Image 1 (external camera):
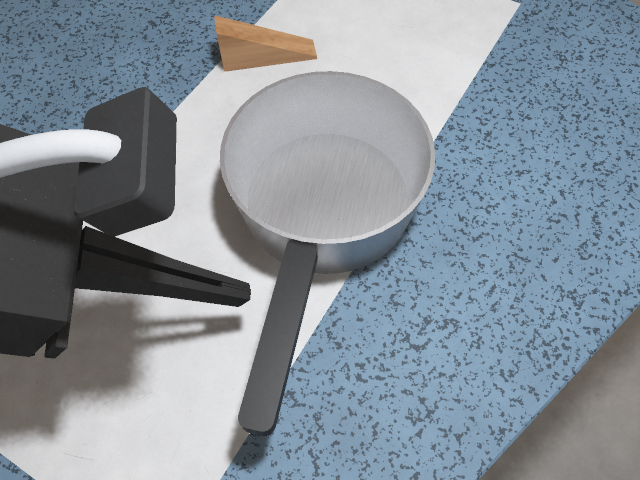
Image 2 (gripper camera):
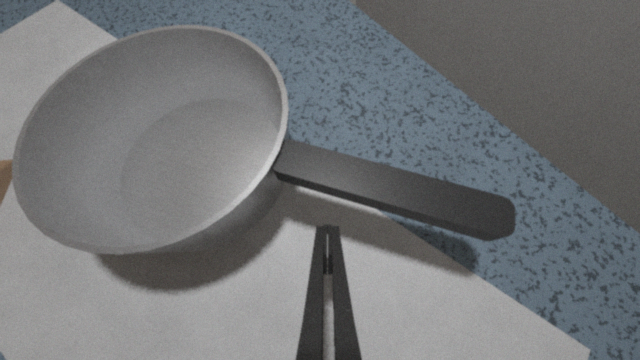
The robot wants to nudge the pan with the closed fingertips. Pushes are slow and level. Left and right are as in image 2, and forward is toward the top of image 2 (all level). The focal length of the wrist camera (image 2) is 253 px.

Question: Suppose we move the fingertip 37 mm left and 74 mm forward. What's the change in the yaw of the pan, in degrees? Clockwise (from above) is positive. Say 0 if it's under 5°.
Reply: -23

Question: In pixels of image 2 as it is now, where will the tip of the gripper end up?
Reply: (273, 127)

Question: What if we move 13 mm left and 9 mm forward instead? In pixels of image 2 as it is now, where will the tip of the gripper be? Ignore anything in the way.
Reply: (305, 219)

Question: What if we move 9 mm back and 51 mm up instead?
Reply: (327, 233)

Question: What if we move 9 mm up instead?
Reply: (327, 231)

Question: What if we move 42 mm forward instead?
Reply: (326, 167)

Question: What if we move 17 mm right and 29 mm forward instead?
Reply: (354, 187)
